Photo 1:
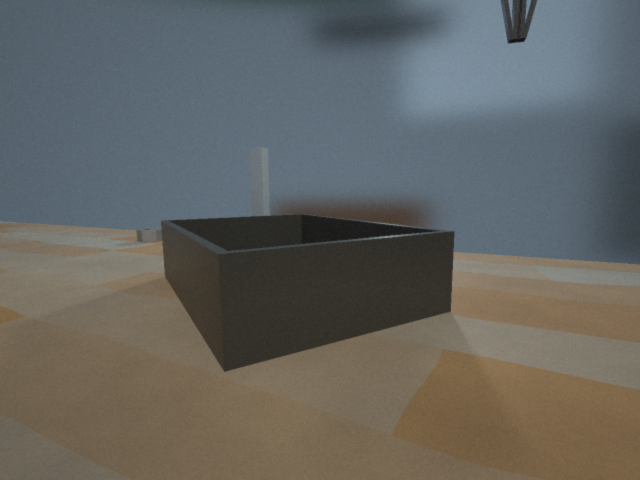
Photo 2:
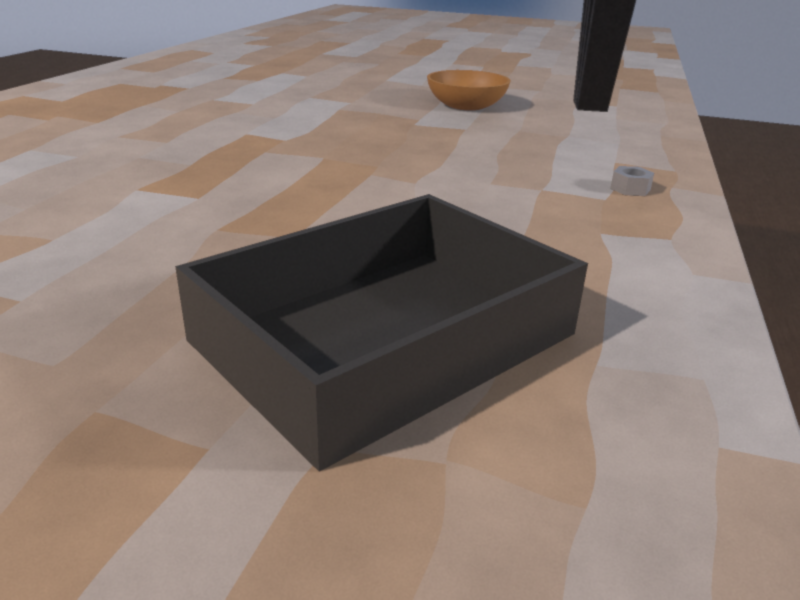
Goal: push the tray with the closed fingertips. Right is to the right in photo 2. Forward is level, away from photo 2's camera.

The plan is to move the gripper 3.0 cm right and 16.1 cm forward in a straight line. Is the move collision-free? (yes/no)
yes
